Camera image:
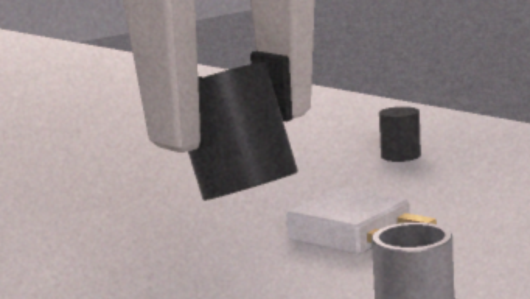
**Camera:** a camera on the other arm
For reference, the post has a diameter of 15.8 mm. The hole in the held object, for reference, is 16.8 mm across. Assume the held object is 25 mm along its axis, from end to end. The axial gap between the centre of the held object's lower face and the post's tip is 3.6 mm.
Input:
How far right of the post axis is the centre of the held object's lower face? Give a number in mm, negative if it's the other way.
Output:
-32.2
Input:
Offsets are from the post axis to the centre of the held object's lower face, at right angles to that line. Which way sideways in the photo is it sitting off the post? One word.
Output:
left
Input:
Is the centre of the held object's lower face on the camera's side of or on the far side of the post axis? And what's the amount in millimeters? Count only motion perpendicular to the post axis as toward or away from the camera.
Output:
27.2 mm to the far side
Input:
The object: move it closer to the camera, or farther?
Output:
Closer
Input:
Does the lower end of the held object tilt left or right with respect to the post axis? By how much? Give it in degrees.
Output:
12.8° right
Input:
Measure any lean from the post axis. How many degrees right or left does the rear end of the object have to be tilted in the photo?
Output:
12.8° right.
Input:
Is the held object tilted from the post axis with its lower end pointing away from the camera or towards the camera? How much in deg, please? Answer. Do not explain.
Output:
14.9° towards
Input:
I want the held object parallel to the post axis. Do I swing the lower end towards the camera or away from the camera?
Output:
Away
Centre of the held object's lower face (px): [250, 186]
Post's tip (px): [411, 235]
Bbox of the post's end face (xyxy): [371, 222, 452, 250]
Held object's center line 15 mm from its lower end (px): [230, 119]
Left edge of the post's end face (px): [371, 238]
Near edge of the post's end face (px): [415, 250]
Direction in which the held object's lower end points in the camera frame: [0.29, 0.96, 0.08]
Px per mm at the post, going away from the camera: 1.8
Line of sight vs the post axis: 69.7°
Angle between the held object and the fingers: 21.1°
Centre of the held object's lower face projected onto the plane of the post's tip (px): [252, 202]
